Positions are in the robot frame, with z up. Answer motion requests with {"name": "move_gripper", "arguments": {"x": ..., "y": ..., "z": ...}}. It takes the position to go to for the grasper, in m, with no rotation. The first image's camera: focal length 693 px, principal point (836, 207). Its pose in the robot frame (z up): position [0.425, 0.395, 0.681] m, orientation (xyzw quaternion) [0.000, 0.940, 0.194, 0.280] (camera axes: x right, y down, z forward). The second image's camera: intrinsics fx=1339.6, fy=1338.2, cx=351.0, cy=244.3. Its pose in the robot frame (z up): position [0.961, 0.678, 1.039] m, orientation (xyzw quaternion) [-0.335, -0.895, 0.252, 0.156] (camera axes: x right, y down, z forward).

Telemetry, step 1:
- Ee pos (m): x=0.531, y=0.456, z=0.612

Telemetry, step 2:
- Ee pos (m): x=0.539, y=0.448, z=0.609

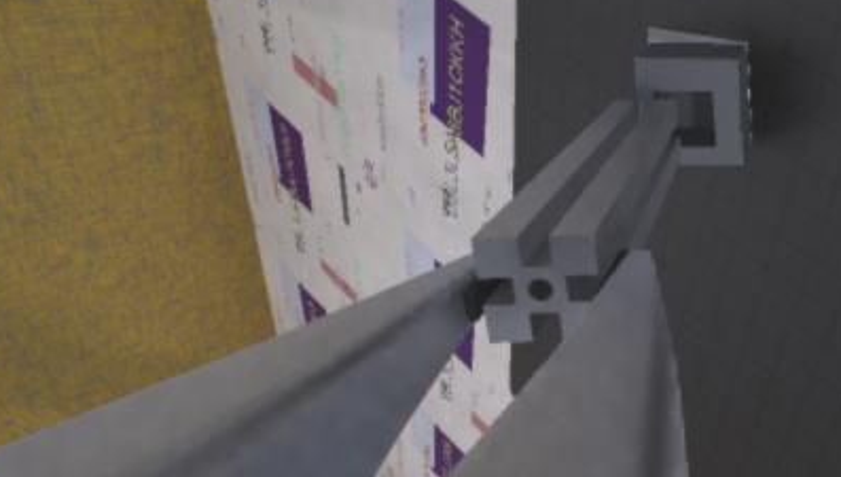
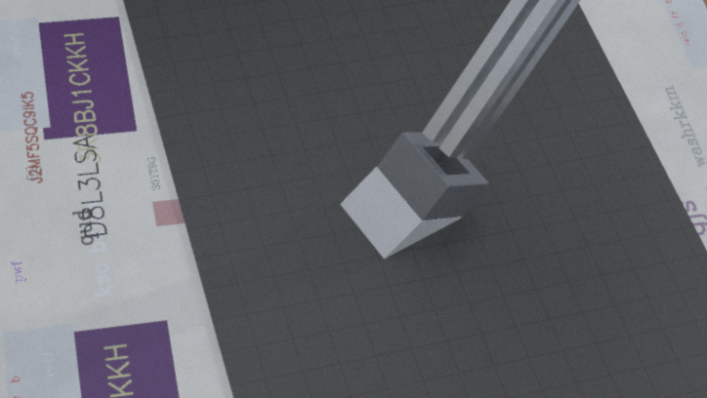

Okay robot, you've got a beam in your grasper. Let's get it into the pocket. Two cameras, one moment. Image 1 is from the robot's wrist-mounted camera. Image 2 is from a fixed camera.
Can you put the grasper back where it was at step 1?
{"name": "move_gripper", "arguments": {"x": 0.531, "y": 0.456, "z": 0.612}}

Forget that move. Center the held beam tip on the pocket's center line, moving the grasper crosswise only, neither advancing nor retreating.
{"name": "move_gripper", "arguments": {"x": 0.530, "y": 0.449, "z": 0.604}}

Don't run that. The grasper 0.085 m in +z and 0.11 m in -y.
{"name": "move_gripper", "arguments": {"x": 0.539, "y": 0.338, "z": 0.694}}
